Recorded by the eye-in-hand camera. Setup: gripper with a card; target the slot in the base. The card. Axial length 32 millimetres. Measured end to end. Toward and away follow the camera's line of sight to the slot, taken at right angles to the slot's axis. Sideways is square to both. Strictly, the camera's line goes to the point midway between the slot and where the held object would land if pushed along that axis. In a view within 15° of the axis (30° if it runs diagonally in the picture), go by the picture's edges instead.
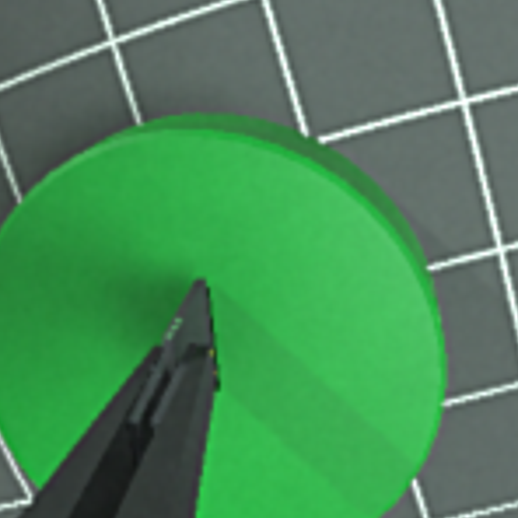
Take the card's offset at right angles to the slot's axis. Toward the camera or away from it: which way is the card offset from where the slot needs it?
Toward
